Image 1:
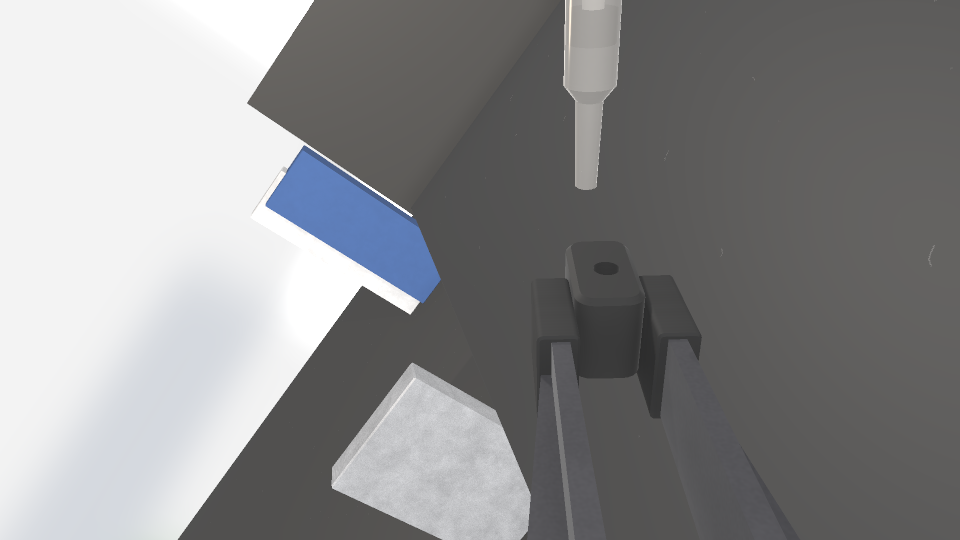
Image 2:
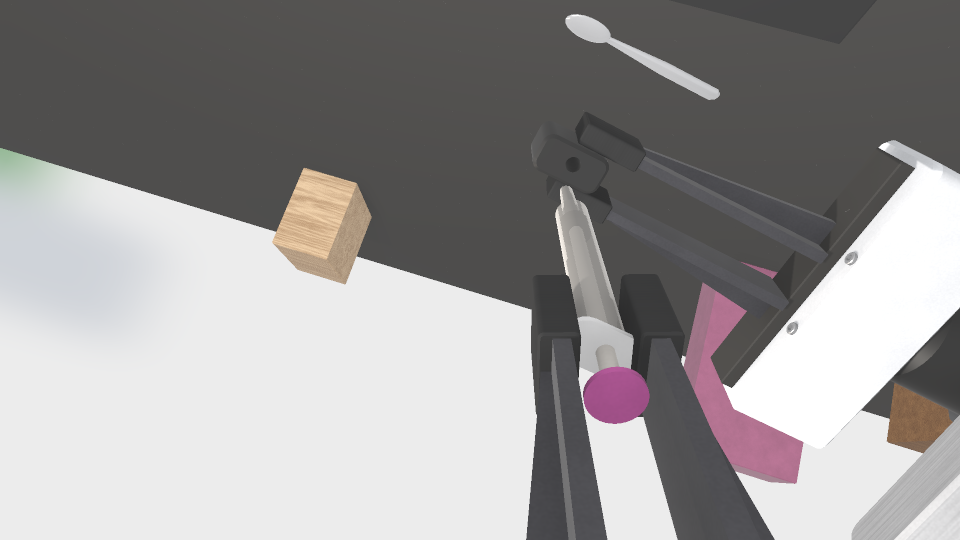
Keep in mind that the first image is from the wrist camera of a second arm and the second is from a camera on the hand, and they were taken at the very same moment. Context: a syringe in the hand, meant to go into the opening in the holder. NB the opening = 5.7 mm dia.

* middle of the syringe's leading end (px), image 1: x=586, y=185
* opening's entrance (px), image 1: x=606, y=268
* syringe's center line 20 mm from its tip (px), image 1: x=589, y=88
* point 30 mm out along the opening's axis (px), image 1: x=614, y=136
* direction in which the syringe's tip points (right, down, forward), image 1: [0.05, 0.86, 0.51]
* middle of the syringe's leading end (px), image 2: x=566, y=191
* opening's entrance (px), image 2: x=573, y=164
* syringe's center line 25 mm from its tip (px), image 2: x=573, y=219
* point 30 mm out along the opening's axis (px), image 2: x=581, y=193
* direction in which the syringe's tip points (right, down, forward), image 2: [0.03, -0.45, 0.89]
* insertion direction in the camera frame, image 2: [0.03, -0.45, 0.89]
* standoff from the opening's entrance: 1.89 cm
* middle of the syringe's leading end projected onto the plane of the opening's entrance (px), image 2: x=561, y=173
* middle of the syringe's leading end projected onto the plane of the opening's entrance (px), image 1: x=582, y=264

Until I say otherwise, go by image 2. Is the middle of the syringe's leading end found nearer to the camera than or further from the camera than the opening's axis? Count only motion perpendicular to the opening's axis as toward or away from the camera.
further

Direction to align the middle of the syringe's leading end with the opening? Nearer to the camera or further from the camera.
nearer

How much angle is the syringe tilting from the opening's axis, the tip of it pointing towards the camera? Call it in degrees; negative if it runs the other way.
0
